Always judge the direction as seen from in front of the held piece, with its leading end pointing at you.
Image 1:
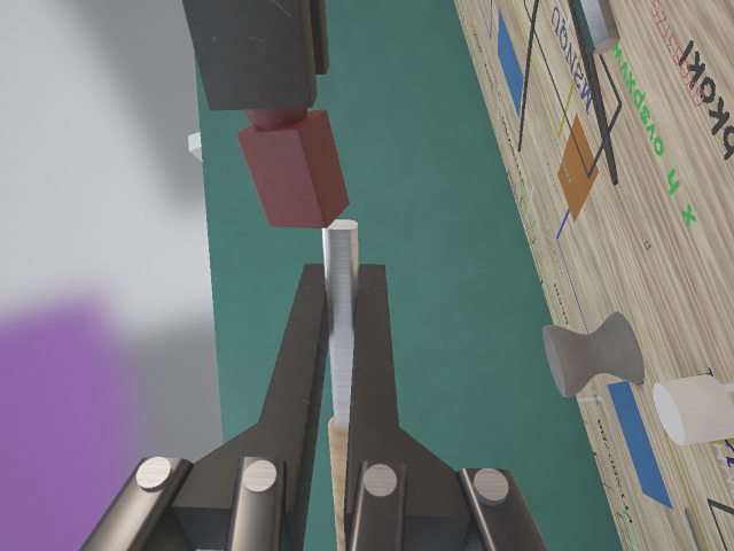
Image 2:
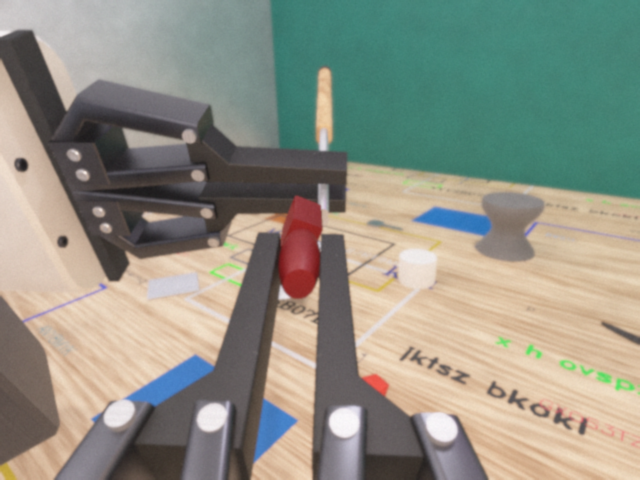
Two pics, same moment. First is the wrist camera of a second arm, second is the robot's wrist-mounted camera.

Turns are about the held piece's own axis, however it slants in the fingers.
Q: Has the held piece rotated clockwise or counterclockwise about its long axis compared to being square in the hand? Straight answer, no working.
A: counterclockwise
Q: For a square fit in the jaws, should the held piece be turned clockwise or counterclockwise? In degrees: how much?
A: clockwise, 22.0°
